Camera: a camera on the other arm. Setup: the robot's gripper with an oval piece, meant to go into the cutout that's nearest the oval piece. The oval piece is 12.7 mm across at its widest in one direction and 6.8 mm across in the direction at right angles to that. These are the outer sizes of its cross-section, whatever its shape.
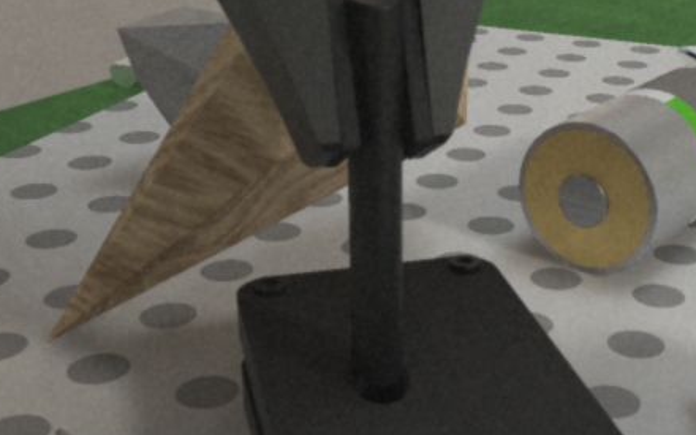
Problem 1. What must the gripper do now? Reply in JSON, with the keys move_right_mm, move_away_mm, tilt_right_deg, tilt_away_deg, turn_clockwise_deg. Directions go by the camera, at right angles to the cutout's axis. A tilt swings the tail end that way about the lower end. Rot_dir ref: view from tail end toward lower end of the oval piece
{"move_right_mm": 0.0, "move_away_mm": -0.3, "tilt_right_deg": 0, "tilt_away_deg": 0, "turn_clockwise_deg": 0}
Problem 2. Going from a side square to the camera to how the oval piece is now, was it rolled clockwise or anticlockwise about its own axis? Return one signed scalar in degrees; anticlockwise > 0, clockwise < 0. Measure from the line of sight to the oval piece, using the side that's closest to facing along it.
+12
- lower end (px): (377, 365)
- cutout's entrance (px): (377, 377)
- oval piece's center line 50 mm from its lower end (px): (373, 13)
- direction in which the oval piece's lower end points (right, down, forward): [-0.03, 0.92, 0.40]
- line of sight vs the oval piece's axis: 60°
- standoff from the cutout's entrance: 1.8 mm
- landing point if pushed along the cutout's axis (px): (377, 376)
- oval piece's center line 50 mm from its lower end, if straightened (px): (371, 13)
